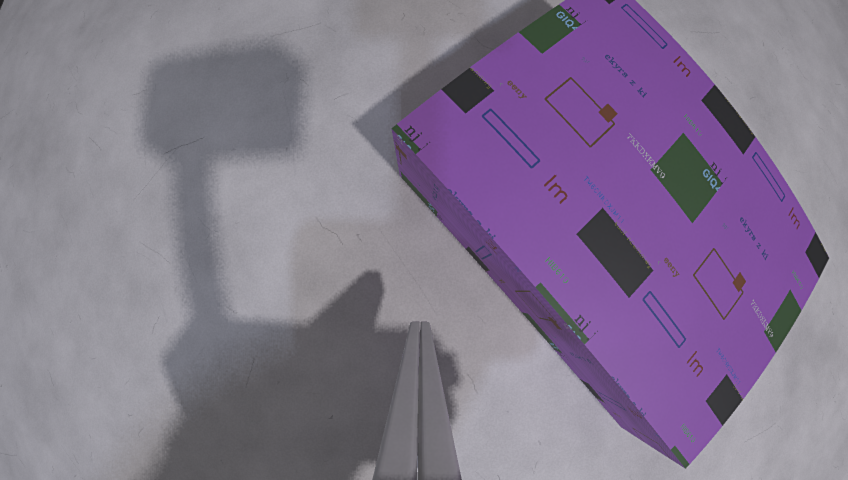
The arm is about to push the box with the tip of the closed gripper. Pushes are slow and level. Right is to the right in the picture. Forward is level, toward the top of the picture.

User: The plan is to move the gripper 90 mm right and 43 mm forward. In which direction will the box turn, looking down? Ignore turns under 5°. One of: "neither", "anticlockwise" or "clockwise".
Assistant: neither
